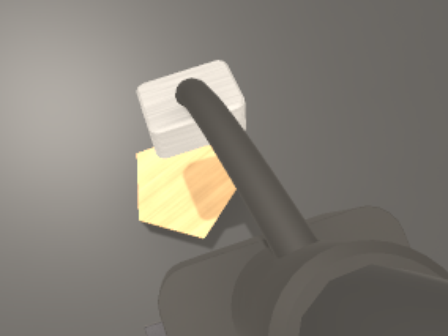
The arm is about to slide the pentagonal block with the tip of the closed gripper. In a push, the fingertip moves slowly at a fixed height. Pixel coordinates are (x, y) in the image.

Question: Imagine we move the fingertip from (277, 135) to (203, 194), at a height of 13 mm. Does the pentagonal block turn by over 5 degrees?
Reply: Yes
